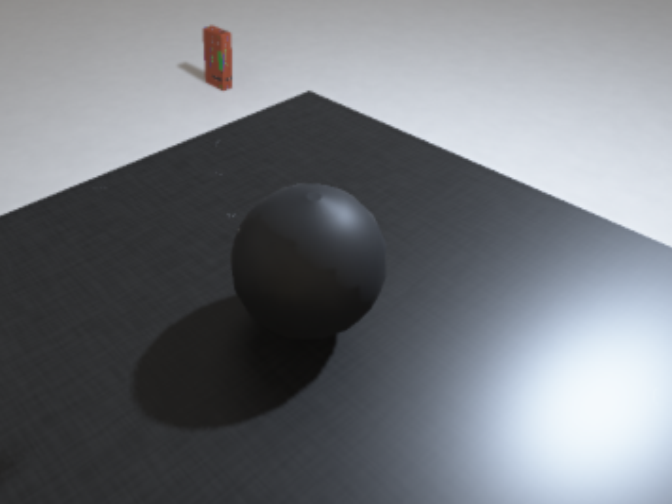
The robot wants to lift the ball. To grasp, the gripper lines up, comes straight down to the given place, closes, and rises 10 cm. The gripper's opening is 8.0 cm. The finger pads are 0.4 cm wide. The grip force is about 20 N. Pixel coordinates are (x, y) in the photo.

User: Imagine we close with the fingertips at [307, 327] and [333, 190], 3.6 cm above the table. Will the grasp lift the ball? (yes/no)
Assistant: yes
